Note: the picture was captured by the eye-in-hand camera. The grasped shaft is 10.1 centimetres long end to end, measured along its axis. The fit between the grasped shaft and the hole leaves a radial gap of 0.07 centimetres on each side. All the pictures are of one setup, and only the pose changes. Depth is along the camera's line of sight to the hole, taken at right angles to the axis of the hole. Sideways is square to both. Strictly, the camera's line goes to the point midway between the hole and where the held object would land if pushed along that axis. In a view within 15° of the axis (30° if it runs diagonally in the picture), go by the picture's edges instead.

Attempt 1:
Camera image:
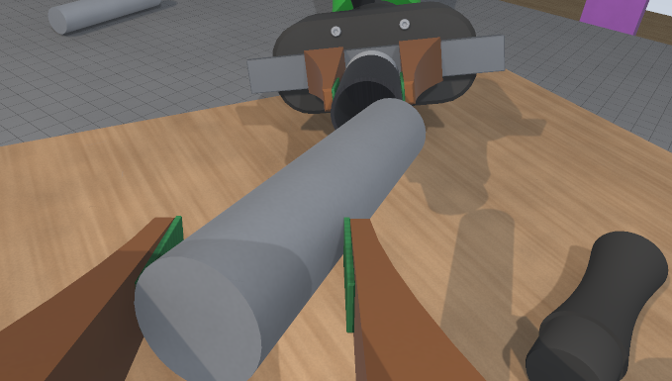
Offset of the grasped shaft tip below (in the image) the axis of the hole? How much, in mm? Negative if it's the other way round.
0.4
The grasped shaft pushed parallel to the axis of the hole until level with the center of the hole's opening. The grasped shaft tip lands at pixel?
(391, 115)
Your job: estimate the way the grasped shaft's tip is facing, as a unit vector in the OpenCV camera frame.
[0.38, -0.28, 0.88]

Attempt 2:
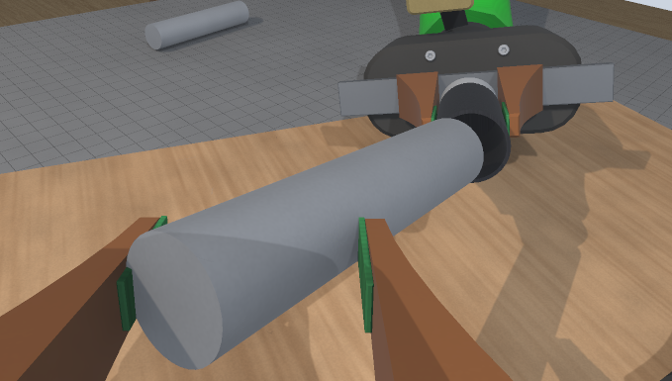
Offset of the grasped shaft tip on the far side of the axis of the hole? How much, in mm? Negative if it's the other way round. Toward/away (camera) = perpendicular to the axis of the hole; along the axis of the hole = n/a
-3.5
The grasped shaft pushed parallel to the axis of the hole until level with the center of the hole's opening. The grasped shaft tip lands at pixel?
(449, 136)
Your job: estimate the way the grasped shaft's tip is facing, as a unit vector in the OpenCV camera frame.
[0.57, -0.19, 0.80]

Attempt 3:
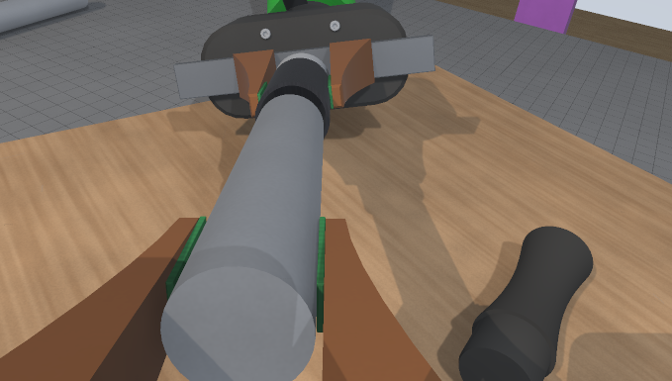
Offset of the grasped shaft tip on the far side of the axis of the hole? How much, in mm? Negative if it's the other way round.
0.0
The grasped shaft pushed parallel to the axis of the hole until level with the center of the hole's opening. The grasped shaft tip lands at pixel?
(292, 118)
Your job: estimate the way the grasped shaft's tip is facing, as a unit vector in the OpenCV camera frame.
[0.01, -0.30, 0.95]

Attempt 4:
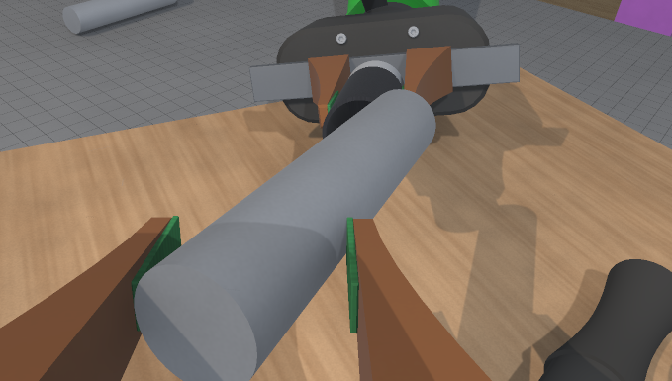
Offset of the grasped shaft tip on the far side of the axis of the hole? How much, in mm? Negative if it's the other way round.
-8.5
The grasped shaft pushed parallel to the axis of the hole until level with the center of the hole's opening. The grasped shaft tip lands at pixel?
(402, 117)
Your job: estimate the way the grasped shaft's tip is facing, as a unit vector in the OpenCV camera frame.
[0.41, -0.32, 0.86]

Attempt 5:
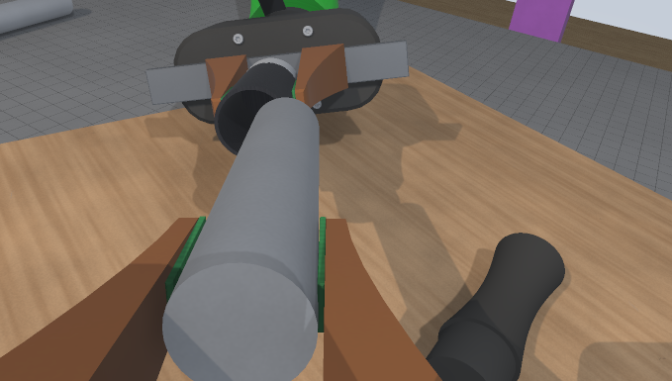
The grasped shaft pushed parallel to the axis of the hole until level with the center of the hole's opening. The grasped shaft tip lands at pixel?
(287, 124)
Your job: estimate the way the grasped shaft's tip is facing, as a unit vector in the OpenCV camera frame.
[-0.01, -0.29, 0.96]

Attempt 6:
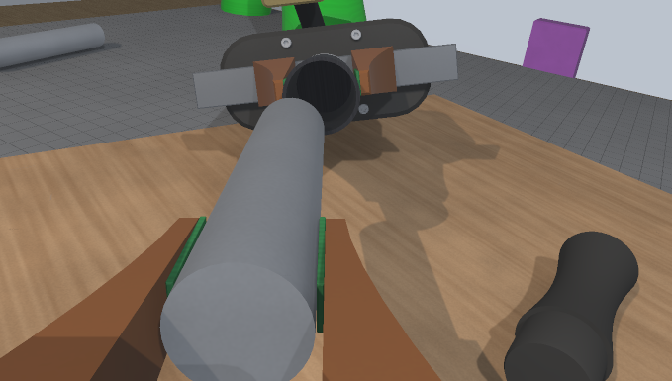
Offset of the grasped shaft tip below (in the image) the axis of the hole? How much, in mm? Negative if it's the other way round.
10.3
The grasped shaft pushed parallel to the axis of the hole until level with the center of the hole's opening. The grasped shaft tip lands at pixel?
(291, 128)
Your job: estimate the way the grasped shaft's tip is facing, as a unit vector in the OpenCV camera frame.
[0.01, -0.29, 0.96]

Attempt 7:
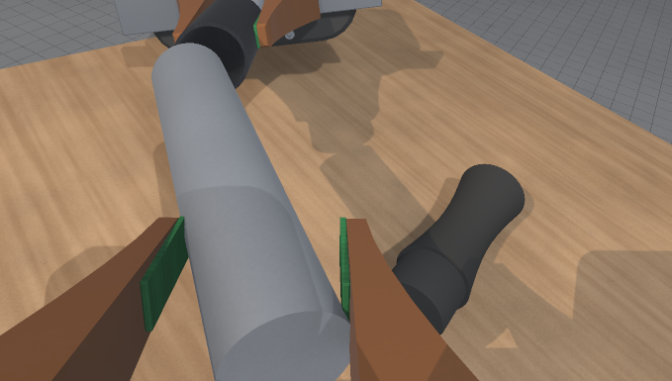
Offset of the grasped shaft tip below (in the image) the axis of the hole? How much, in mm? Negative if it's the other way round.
-1.0
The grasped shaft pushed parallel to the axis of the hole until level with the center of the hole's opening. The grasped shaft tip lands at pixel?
(203, 57)
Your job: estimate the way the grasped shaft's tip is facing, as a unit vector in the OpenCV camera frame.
[-0.34, -0.50, 0.79]

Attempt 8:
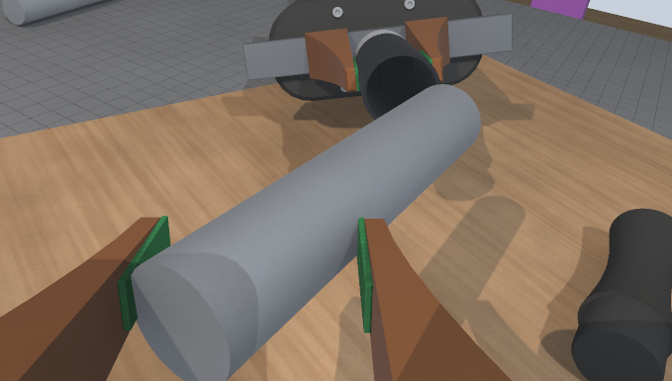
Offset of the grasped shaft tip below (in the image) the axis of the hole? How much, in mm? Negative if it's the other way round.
4.6
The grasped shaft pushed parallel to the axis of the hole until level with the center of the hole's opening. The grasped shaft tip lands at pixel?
(434, 105)
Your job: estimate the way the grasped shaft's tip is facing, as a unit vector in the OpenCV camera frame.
[0.55, -0.33, 0.77]
